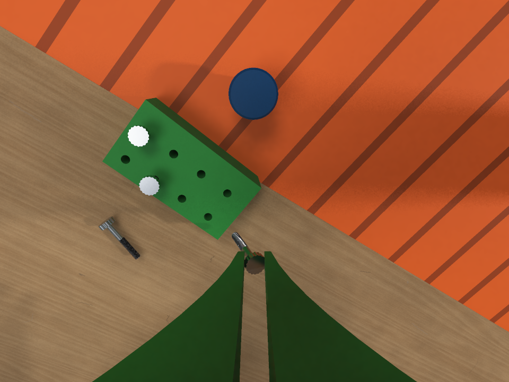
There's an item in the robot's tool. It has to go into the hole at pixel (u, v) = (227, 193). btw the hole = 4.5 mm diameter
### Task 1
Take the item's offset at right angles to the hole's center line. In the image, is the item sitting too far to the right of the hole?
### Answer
Yes
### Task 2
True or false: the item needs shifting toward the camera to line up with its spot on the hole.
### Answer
True
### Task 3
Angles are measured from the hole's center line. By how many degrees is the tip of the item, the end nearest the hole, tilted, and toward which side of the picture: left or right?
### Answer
17° to the left
